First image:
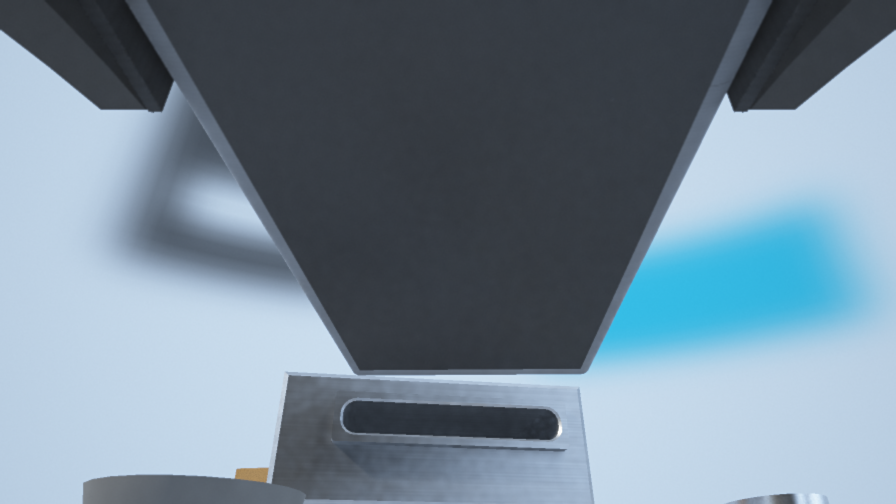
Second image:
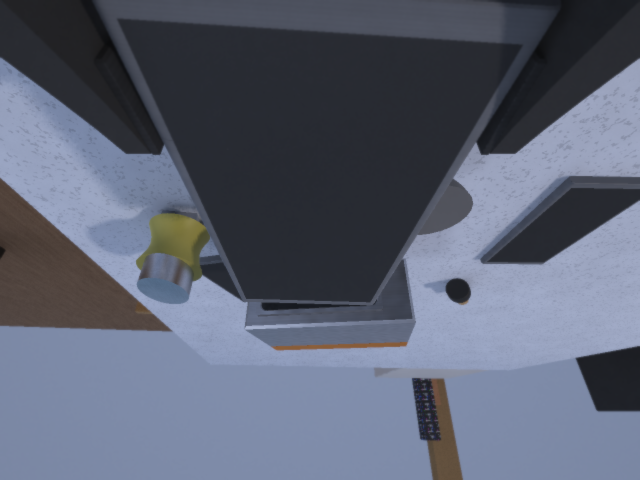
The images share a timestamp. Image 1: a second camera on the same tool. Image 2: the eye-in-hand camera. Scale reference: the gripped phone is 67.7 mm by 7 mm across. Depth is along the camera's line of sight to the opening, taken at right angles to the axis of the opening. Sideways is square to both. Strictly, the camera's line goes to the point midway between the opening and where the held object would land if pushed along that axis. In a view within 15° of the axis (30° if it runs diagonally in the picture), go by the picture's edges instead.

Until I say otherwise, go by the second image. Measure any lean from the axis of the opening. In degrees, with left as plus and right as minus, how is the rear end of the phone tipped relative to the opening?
-11°

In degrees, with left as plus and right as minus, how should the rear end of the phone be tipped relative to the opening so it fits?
+11°

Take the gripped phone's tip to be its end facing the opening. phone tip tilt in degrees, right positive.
-11

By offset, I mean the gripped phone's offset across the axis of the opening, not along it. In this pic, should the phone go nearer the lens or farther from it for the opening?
Farther

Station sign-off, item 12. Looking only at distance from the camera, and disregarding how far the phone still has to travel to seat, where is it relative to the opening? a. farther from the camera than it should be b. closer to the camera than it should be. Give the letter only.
b

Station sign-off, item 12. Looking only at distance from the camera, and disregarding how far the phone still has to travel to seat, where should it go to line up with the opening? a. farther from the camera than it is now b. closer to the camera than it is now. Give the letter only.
a
